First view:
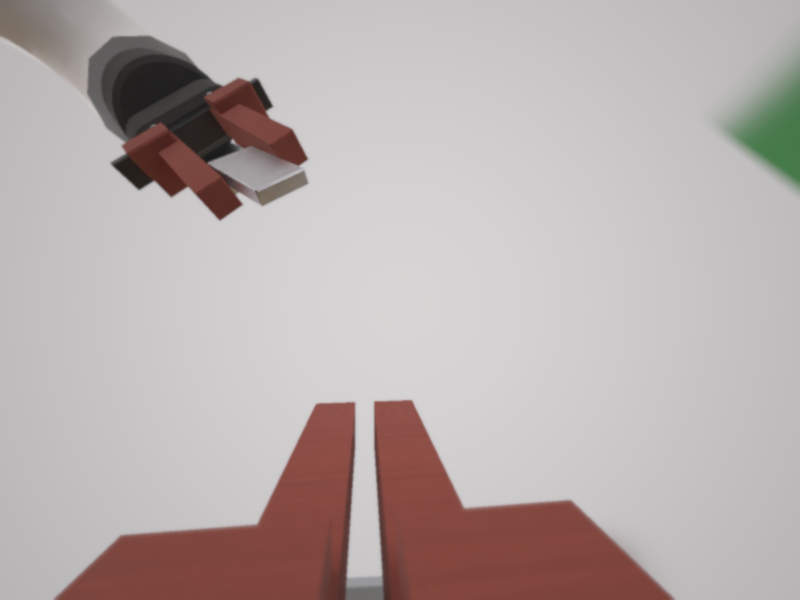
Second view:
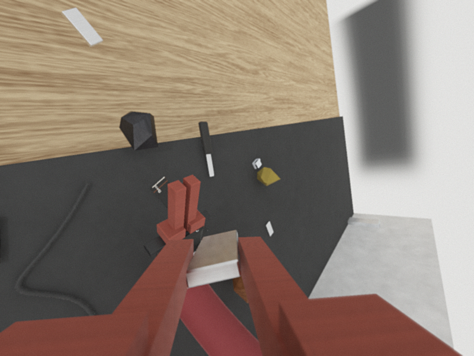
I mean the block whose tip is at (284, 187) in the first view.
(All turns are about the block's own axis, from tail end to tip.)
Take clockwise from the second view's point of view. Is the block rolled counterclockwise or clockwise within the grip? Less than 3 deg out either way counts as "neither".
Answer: Counterclockwise
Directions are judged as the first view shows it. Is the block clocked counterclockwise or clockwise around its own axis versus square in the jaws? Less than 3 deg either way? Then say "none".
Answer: Clockwise
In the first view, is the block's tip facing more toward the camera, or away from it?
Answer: Toward
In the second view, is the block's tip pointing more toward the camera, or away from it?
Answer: Away
